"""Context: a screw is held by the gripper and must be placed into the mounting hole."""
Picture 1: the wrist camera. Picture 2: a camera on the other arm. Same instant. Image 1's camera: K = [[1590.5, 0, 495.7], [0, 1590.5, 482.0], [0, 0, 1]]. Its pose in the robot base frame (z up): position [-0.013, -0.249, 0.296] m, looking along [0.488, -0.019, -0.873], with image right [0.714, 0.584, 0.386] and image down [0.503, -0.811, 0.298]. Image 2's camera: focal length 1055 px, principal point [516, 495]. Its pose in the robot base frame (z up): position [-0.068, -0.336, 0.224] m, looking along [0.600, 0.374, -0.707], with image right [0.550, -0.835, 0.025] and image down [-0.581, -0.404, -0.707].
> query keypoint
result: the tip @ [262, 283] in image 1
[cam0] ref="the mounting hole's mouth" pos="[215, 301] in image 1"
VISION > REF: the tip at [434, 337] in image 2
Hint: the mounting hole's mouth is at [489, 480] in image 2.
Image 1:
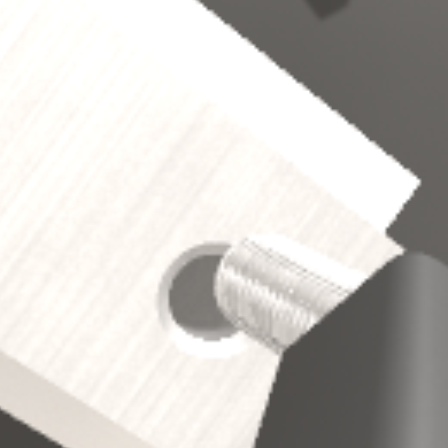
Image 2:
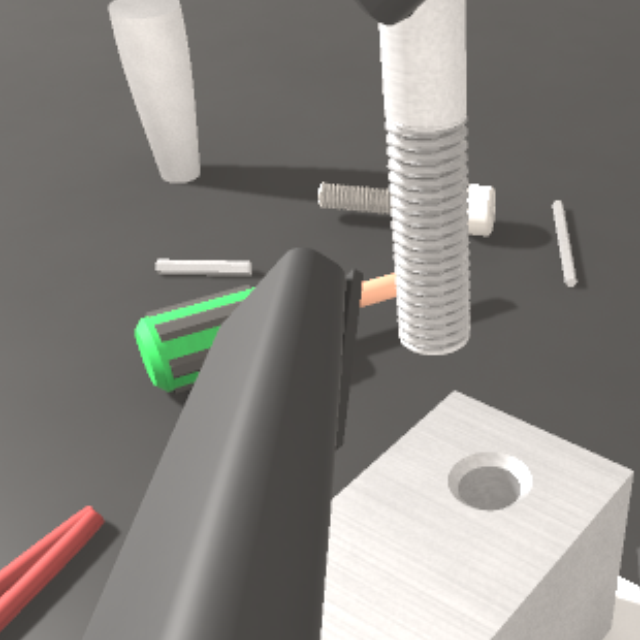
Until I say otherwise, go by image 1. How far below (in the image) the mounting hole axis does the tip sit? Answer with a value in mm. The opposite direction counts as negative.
-9.7
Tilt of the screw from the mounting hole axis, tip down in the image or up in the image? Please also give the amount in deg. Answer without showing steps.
0°
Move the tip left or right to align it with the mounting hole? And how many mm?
right, 2.6 mm
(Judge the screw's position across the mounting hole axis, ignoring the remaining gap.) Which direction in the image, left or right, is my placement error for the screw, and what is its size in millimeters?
Left, 2.6 mm
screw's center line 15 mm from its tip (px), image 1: [307, 309]
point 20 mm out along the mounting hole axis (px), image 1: [252, 332]
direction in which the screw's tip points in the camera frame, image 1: [-0.45, -0.29, 0.85]
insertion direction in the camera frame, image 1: [-0.39, -0.30, 0.87]
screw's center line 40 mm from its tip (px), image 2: [425, 94]
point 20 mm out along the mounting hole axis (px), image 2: [490, 400]
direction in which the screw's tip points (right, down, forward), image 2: [-0.02, 0.75, 0.66]
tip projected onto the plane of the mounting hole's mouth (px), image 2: [440, 492]
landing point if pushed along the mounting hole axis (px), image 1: [192, 232]
